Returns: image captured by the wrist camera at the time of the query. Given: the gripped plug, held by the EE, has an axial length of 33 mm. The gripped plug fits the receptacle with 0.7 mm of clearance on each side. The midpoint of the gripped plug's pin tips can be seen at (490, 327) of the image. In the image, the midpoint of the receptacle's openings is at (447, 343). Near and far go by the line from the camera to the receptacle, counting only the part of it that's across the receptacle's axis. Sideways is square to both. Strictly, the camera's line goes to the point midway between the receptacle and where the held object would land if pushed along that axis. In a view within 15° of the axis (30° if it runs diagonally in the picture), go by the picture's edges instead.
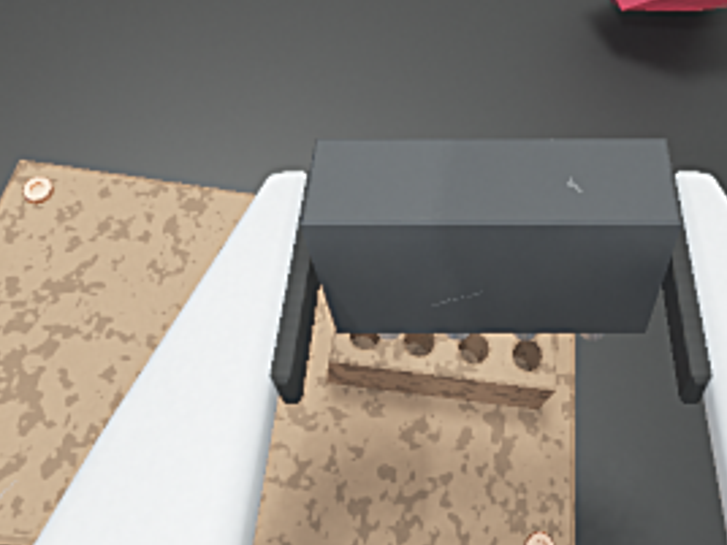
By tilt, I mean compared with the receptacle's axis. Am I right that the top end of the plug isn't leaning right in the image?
Yes
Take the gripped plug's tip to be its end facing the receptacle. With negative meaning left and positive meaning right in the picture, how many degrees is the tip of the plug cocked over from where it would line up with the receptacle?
12°
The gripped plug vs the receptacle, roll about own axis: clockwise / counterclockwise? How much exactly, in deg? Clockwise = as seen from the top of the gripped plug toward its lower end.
counterclockwise, 4°
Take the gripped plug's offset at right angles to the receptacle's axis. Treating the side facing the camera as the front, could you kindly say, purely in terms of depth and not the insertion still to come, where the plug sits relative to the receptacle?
In front of it
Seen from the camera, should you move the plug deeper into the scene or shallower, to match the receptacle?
Deeper
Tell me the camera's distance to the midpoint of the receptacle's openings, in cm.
12.6 cm
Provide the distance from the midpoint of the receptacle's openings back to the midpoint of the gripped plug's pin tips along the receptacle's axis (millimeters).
23.8 mm
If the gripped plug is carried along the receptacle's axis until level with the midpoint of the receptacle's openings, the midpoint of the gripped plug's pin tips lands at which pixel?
(459, 382)
